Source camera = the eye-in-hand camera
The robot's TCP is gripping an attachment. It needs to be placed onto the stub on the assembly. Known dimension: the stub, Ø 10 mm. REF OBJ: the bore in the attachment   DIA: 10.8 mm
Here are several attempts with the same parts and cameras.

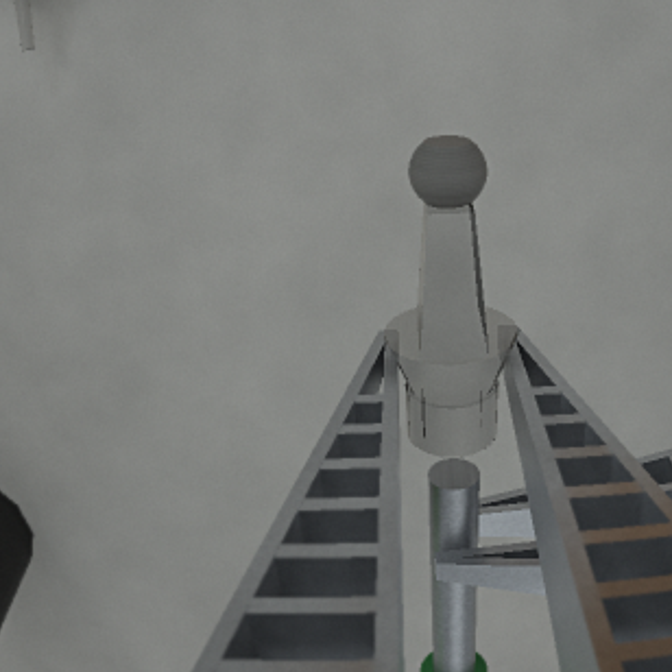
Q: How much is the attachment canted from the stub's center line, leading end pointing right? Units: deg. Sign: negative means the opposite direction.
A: 0
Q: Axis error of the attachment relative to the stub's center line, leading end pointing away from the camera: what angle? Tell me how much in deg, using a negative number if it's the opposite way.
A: 0
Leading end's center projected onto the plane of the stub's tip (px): (452, 474)

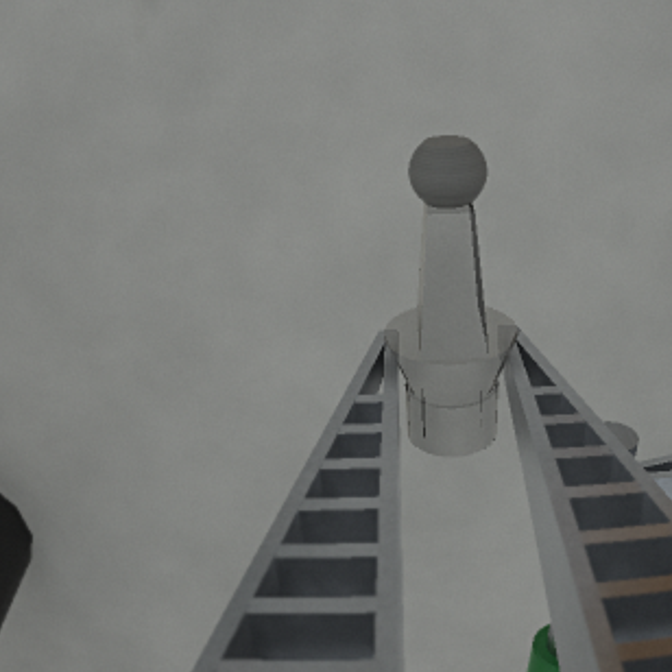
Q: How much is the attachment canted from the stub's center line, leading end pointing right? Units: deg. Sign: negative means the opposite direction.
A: 4
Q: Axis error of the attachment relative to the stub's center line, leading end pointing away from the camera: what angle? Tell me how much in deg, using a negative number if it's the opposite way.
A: 1
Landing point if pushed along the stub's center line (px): (452, 434)

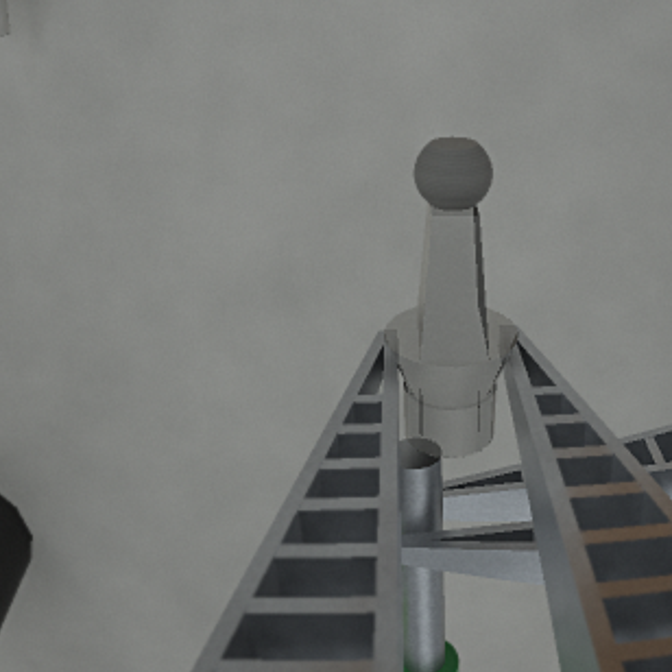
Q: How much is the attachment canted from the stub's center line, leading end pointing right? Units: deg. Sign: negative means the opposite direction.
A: -2
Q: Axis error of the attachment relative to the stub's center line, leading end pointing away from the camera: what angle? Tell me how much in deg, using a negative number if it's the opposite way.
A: 1
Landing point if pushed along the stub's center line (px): (449, 445)

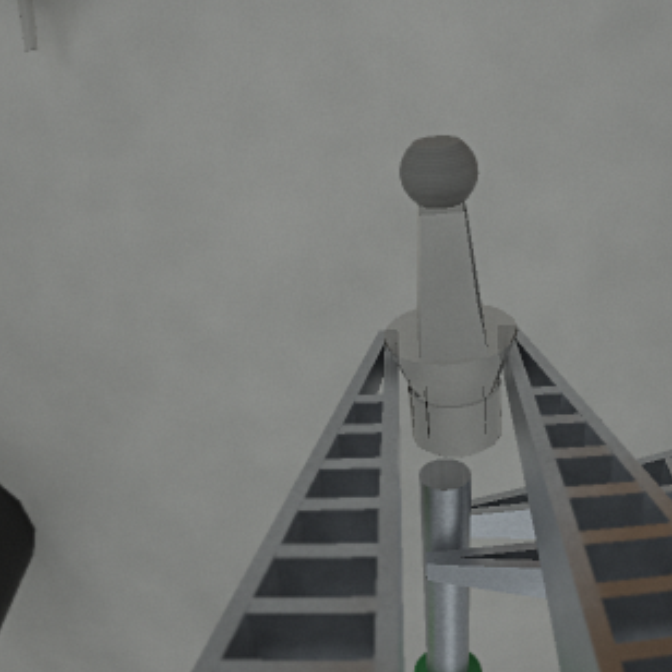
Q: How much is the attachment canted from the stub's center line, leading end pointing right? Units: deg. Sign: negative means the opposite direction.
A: 3
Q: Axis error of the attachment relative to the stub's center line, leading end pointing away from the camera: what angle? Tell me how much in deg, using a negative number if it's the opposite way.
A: 0
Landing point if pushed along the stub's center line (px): (457, 474)

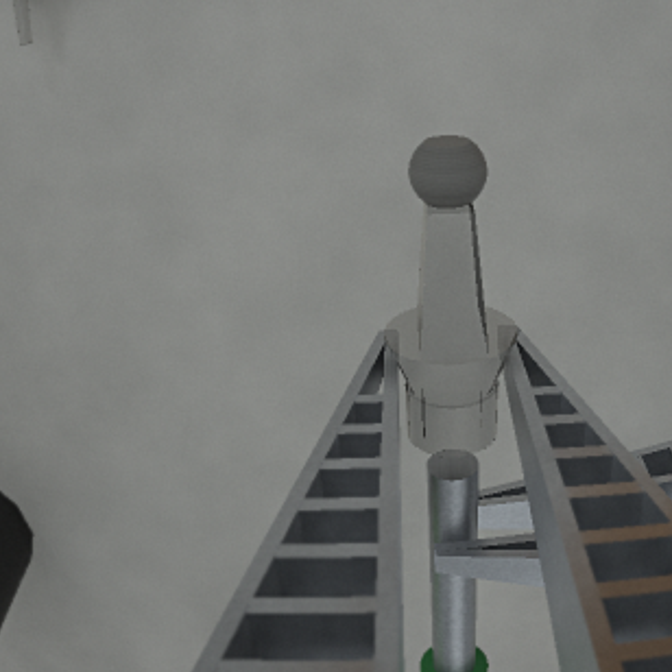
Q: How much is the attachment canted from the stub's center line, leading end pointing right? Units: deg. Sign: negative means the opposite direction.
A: 0
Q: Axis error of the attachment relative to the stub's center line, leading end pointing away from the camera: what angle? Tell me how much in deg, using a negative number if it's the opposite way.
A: 0
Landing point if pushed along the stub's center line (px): (452, 464)

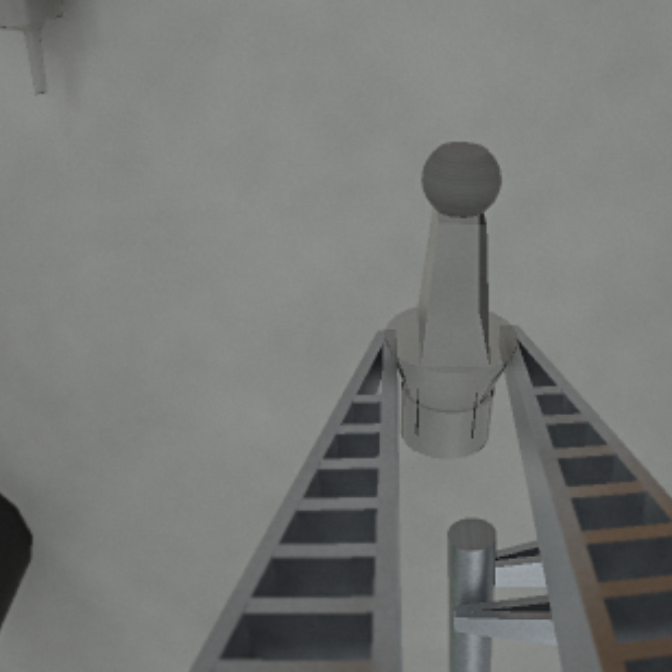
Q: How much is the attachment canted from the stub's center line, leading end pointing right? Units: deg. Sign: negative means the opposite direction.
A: -4
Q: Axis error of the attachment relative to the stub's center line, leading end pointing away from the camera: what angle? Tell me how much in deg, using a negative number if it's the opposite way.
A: 3
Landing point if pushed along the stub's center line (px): (446, 528)

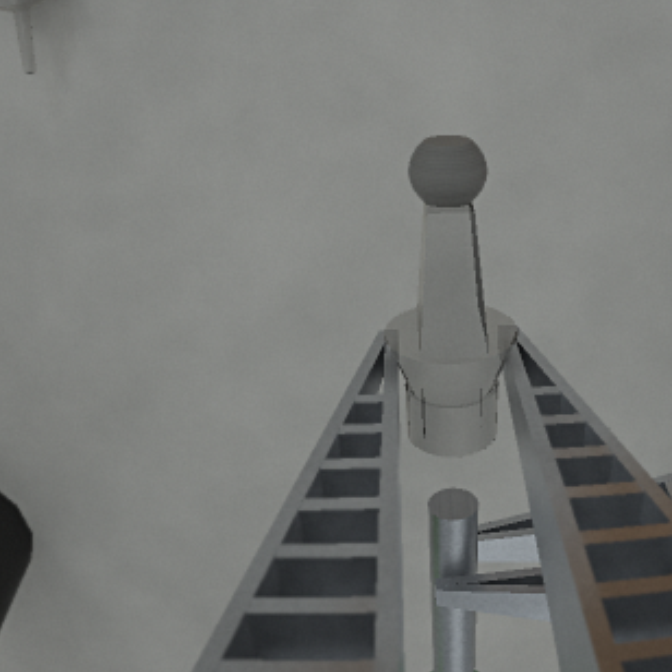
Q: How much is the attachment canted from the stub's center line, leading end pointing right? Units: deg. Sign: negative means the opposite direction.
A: 0
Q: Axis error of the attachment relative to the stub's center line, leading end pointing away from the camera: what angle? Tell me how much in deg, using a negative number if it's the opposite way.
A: 0
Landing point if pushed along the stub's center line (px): (453, 503)

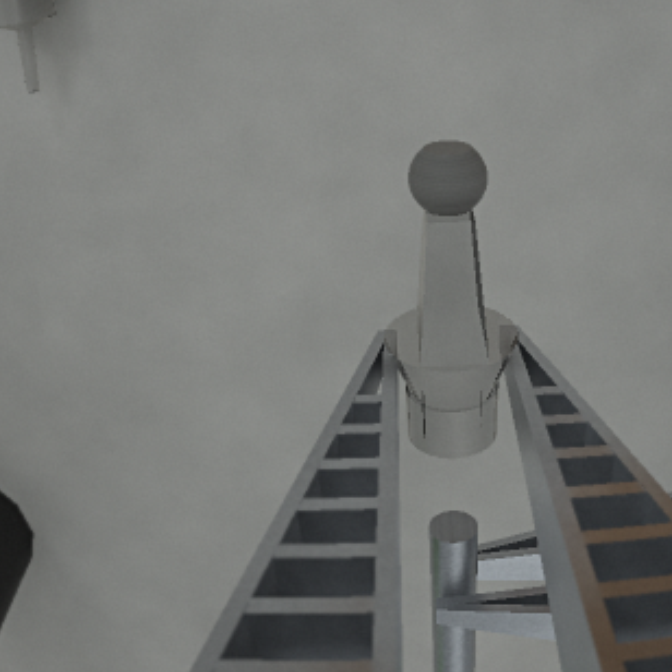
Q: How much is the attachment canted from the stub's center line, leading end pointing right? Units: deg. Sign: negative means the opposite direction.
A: 0
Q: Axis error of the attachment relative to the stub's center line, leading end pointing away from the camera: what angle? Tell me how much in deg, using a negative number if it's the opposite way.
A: 3
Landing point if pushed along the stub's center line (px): (453, 525)
